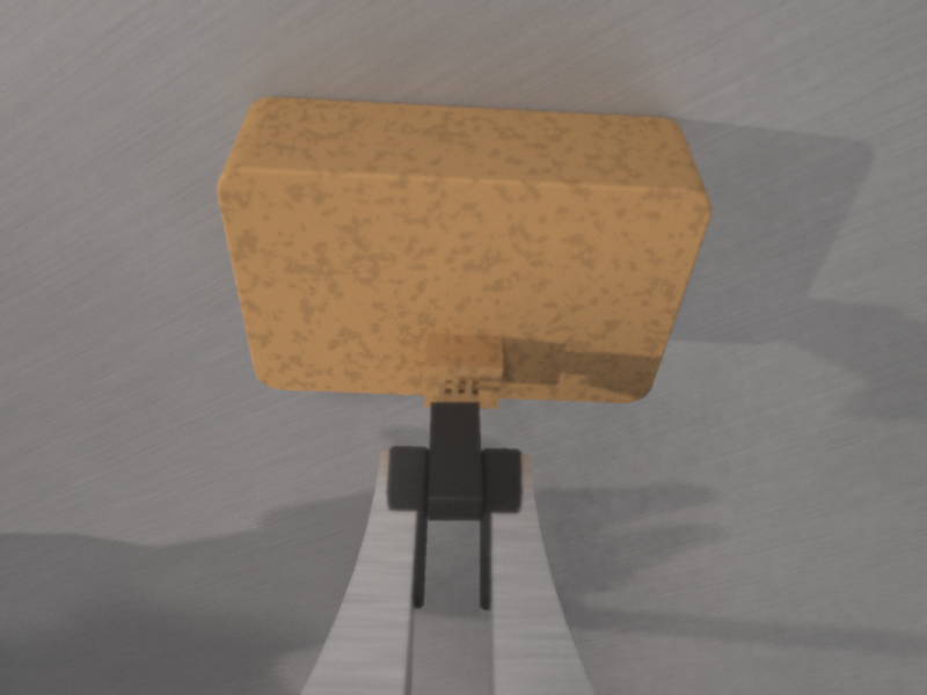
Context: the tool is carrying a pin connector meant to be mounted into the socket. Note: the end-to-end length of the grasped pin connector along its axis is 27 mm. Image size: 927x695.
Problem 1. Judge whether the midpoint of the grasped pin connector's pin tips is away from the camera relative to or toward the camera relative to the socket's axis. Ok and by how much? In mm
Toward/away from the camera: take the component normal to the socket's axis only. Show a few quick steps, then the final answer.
Tip at (454, 388), socket at (462, 387)
Gap along the axis ≈ 2.0 mm
Pushed straight in, it lands at (454, 380)
Its miss has a component of 6.8 px toward the camera
Scale that way ≈ 3.55 px/mm
Offset = 6.8 / 3.55 = 1.9 mm
Answer: 1.9 mm toward

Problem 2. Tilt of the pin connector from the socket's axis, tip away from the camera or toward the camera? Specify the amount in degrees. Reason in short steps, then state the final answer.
If it were straight, the pin connector would be seen about 48° from end-on
It's seen about 45° from end-on
Its back end leans 48 - 45 = 3° toward the camera, so its tip points away from the camera
Answer: 3° away

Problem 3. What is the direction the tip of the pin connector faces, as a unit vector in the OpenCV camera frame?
[-0.01, -0.67, 0.75]

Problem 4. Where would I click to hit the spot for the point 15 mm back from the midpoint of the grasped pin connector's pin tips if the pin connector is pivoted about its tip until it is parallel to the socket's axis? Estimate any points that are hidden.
(453, 453)
